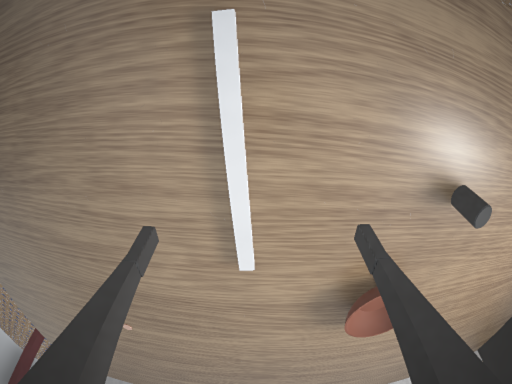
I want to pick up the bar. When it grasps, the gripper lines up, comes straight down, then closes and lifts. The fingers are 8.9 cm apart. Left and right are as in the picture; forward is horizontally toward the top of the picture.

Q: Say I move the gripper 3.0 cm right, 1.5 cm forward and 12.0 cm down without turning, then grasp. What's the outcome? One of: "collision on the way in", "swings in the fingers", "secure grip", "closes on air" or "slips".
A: collision on the way in

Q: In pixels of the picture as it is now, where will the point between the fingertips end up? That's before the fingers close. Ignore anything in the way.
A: [291, 129]

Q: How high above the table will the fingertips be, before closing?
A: 0.6 cm
